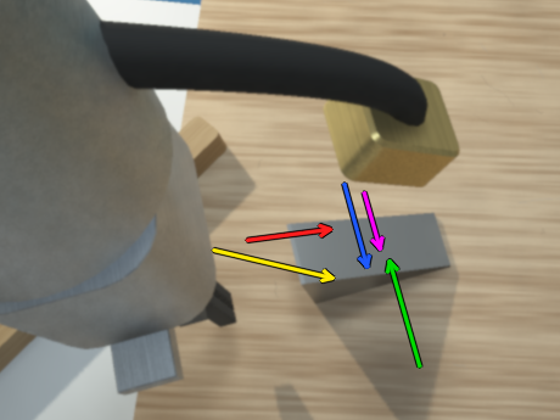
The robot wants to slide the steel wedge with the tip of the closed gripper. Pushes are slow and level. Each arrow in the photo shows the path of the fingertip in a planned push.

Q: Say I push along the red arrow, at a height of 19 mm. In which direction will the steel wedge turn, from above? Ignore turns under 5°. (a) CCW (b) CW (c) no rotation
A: b
